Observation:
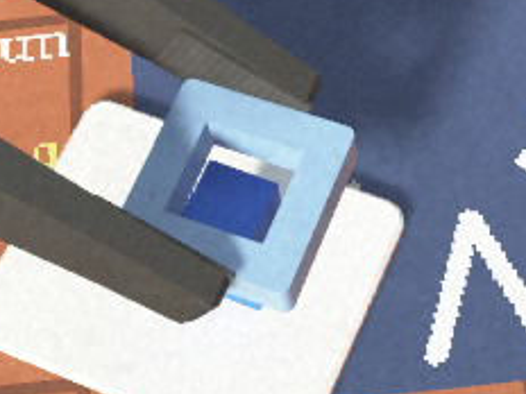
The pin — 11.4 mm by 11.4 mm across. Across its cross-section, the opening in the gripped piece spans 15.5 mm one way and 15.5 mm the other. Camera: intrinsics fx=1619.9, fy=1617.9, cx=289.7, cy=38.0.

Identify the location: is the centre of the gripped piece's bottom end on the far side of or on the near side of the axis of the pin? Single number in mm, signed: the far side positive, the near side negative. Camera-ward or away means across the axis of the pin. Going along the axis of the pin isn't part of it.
-2.3

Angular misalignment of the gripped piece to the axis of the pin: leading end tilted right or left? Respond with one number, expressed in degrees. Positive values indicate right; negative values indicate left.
2

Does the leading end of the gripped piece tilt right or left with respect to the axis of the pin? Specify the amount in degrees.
2° right

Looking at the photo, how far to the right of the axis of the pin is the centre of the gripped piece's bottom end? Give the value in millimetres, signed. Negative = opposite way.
1.8

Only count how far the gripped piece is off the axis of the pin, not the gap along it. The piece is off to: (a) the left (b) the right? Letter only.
b

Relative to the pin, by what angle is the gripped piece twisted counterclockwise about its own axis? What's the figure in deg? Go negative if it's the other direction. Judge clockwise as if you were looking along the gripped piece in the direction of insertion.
1
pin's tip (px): [228, 202]
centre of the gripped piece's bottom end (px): [240, 204]
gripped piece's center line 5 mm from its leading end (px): [236, 189]
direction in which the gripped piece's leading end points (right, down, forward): [0.10, 0.52, 0.85]
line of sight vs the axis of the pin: 27°
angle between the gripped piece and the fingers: 61°
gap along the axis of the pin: 3.1 mm
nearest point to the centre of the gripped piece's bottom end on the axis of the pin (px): [226, 192]
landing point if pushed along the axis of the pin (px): [242, 213]
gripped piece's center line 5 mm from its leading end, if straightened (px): [237, 188]
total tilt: 2°
